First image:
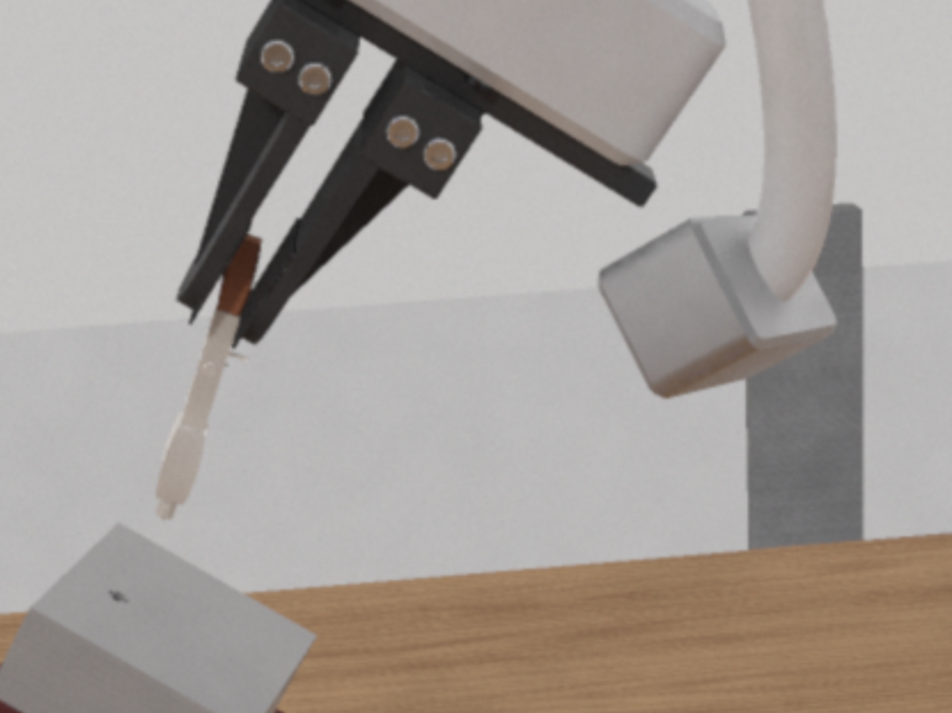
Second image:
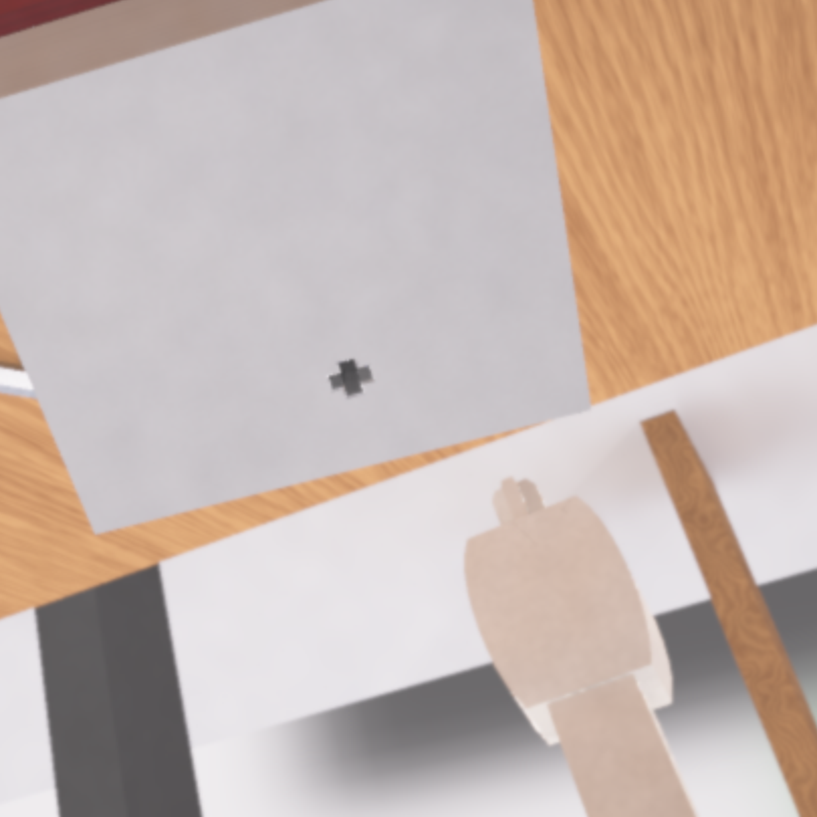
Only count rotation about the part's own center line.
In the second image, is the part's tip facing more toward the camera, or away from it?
away
